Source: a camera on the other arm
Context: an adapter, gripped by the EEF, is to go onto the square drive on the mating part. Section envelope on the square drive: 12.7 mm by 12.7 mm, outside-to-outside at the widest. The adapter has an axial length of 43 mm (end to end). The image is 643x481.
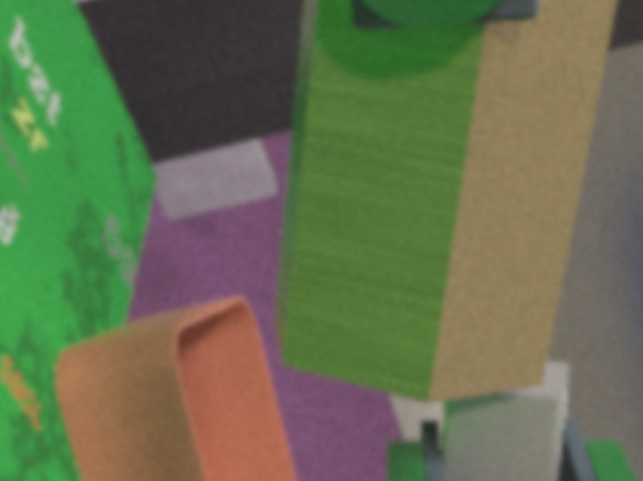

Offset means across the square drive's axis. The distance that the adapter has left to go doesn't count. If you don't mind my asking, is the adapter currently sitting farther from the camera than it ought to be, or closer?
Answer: closer
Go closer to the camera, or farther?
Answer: Farther.
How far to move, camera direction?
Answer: 7 mm away from the camera.
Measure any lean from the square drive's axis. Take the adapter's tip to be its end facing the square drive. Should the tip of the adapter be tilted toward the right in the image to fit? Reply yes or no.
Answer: yes
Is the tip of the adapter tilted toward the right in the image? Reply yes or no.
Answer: no
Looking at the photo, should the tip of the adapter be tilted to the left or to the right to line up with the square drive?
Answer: To the right.
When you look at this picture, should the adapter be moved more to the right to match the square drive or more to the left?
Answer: right
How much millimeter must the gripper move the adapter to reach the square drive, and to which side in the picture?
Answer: 11 mm to the right
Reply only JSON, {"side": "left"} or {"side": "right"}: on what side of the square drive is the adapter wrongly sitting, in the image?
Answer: {"side": "left"}
